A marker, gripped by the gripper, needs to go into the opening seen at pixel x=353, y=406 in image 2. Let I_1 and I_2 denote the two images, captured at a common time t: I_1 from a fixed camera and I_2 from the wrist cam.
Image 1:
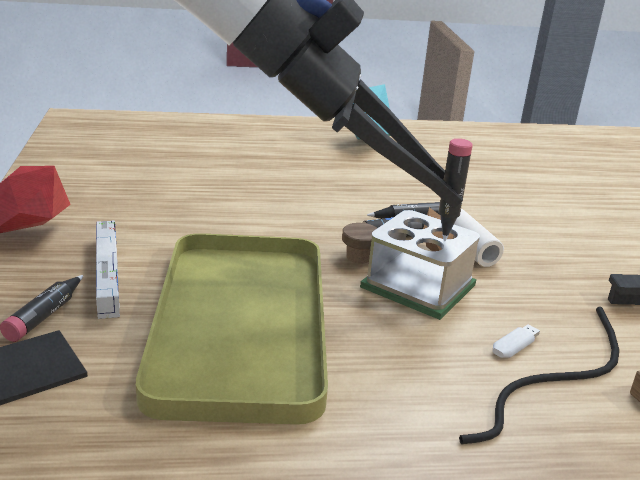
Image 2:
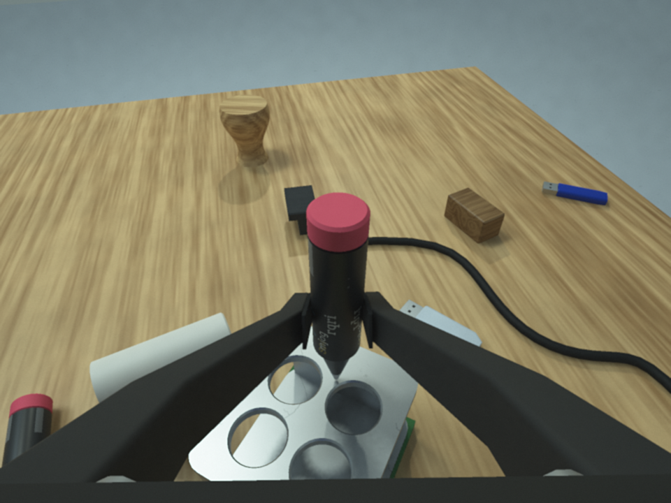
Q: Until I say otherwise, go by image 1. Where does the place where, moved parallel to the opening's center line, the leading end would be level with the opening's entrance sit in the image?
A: (444, 242)
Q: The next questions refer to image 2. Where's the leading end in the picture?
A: (336, 377)
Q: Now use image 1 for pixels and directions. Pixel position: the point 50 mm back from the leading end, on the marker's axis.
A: (453, 189)
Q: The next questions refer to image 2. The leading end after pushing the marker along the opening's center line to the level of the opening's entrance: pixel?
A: (336, 379)
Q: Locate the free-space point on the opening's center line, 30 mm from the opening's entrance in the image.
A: (355, 367)
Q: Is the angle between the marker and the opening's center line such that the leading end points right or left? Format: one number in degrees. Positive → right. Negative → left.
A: -1.0
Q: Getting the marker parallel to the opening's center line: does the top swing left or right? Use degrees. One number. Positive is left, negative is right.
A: 1.0
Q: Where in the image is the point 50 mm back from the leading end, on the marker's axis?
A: (337, 304)
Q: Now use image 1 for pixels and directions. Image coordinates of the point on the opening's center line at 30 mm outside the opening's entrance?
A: (434, 213)
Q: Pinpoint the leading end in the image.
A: (444, 241)
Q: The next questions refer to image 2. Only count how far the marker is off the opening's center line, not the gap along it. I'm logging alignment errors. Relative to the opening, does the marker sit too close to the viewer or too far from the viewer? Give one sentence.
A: It sits too far from the viewer.
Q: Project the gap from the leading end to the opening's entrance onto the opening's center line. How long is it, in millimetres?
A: 1.3 mm
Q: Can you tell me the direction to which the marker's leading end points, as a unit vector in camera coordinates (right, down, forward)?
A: [-0.01, 0.73, 0.68]
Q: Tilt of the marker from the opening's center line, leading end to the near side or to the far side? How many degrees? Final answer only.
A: Near side, 0.1°
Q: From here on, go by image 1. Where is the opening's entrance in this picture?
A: (429, 244)
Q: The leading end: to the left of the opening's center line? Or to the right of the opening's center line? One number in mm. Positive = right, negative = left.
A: 12.0
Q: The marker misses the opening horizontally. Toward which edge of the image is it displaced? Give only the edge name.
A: right
